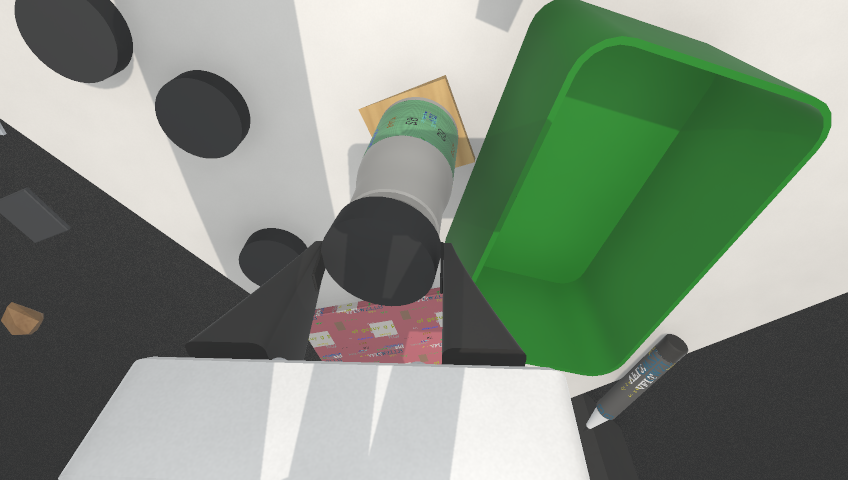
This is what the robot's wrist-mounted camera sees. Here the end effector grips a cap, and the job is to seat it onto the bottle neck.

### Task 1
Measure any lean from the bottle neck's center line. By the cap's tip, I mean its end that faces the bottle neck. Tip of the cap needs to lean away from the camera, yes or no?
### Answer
Yes
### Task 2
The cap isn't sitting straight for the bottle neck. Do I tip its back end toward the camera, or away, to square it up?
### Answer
Toward
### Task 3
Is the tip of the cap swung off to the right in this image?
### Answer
Yes.
